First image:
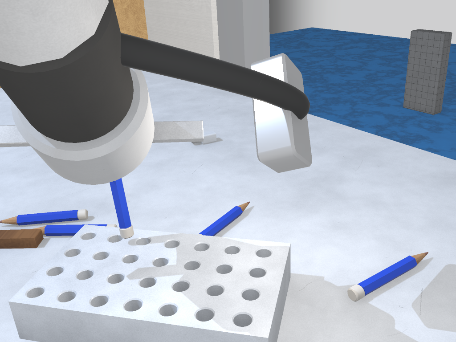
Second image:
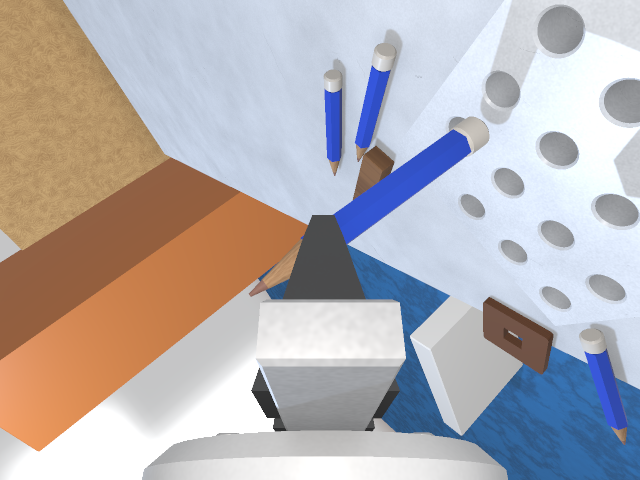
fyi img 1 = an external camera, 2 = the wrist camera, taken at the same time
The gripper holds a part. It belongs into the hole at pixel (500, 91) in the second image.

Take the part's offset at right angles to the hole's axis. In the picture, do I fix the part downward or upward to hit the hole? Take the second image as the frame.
Fix it upward in the picture.
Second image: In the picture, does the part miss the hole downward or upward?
It misses downward in the picture.
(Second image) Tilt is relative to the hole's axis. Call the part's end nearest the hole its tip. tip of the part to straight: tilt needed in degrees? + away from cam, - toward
+5°
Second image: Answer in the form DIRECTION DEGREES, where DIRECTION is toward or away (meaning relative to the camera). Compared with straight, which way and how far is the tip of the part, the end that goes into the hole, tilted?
toward 5
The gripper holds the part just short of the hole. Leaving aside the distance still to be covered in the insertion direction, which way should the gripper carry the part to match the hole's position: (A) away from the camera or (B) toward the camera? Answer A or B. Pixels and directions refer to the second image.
B
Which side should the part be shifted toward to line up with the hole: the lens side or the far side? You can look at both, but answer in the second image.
the lens side
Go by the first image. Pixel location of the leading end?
(127, 236)
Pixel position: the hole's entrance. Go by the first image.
(143, 240)
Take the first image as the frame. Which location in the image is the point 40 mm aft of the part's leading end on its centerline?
(117, 188)
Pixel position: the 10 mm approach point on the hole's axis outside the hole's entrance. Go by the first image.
(141, 229)
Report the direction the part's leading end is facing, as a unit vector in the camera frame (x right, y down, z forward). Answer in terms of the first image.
[0.12, 0.93, 0.34]
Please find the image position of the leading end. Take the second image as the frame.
(478, 129)
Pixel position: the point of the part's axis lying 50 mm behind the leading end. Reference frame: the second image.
(355, 218)
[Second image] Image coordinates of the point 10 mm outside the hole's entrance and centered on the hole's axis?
(479, 108)
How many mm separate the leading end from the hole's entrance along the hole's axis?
5.8 mm
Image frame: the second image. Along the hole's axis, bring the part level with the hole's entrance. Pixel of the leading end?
(489, 120)
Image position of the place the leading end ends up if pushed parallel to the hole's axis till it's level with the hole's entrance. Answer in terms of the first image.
(128, 242)
